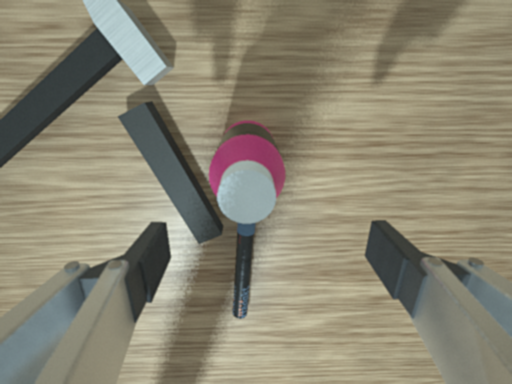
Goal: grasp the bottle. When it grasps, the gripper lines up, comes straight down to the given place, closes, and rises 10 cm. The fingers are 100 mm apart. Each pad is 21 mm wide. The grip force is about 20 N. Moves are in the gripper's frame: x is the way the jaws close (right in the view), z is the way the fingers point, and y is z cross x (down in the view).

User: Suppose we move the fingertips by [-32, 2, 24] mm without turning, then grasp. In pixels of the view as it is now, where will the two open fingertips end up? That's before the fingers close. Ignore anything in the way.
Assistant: [126, 220] and [297, 219]

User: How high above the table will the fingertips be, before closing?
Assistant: 80 mm

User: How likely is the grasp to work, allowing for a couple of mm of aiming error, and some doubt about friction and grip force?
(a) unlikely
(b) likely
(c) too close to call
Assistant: a
